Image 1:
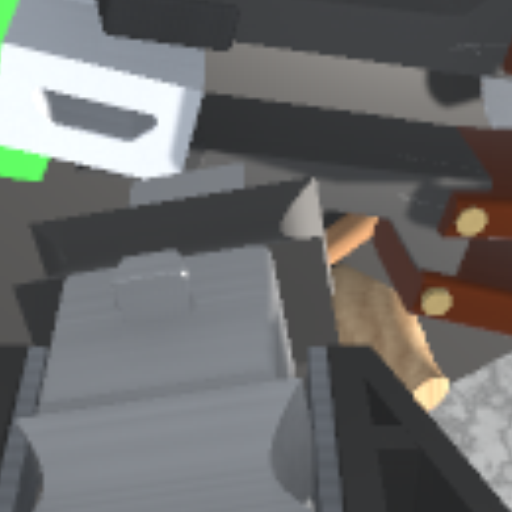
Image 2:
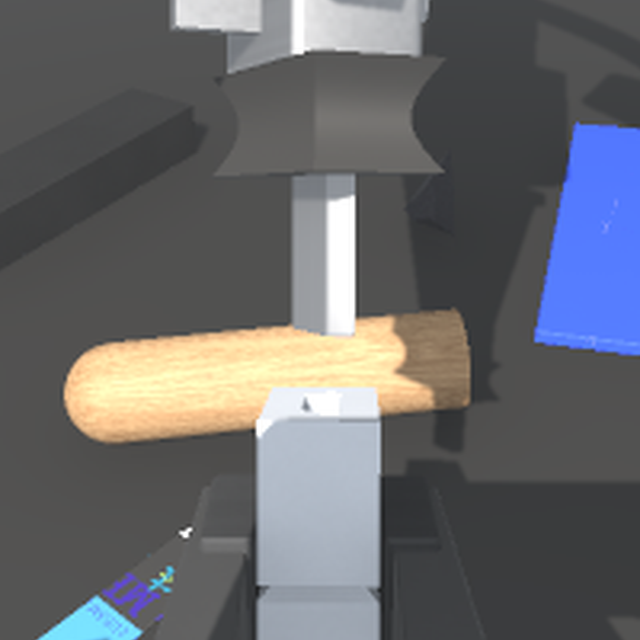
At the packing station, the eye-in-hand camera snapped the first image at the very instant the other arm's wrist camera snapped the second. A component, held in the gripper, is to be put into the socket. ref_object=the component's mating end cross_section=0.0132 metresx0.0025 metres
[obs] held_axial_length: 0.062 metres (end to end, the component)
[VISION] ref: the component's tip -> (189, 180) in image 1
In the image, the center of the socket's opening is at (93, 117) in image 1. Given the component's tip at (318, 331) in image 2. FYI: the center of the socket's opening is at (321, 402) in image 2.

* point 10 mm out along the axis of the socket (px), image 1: (85, 156)
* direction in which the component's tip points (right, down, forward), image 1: [0.00, -0.61, 0.80]
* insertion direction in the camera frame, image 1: [0.00, -0.61, 0.80]
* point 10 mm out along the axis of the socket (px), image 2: (322, 318)
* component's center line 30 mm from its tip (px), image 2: (320, 52)
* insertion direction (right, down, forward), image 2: [-0.01, 1.00, 0.02]
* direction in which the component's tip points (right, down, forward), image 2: [-0.01, 1.00, 0.02]
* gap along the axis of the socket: 9.7 mm
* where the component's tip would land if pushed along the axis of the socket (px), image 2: (318, 421)
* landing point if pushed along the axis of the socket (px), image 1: (192, 141)
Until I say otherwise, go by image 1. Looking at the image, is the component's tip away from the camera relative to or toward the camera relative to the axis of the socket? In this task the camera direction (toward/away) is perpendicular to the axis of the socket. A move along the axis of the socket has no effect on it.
away
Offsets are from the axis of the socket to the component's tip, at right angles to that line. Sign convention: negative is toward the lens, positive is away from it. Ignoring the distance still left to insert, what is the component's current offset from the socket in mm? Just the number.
1.2
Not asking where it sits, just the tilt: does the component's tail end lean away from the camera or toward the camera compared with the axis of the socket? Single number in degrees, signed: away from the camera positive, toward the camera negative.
0
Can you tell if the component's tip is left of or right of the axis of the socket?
right
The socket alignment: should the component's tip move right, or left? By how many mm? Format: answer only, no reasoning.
left, 12.2 mm
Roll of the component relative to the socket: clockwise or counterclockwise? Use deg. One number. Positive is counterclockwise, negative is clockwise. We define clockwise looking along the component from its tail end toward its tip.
26
